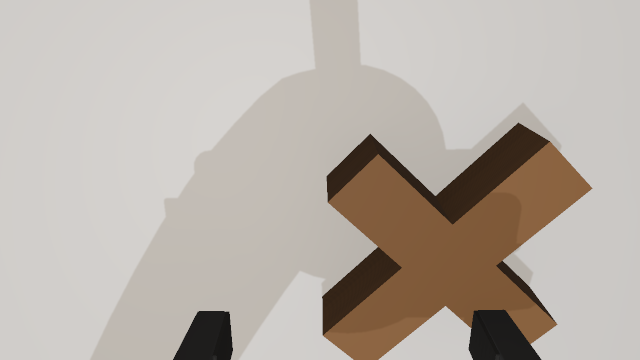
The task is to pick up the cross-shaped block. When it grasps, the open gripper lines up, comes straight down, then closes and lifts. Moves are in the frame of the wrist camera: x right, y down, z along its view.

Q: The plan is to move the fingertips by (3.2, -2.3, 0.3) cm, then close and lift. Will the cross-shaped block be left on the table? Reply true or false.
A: false

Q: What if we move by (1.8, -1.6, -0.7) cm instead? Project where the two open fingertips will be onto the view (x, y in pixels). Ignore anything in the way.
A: (284, 286) and (534, 285)

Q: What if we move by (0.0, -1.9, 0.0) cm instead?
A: (232, 272) and (471, 271)

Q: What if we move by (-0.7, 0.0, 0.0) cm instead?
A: (210, 331) and (449, 329)
